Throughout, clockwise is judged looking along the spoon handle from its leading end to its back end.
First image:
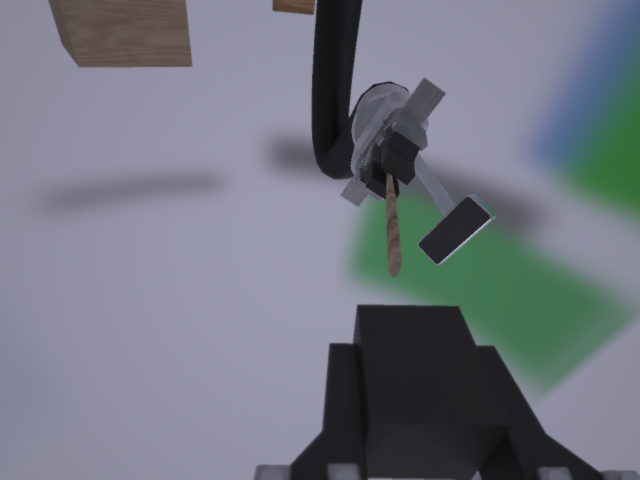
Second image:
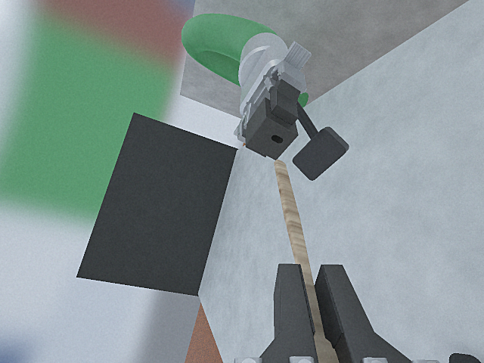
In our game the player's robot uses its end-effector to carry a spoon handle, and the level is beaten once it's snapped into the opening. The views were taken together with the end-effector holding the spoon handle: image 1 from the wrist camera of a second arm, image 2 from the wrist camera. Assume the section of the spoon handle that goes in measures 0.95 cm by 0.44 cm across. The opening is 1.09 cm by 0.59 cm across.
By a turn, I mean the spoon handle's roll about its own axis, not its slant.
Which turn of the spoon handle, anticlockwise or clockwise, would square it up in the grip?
Clockwise

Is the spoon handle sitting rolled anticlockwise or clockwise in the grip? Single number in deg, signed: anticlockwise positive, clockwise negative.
21.5
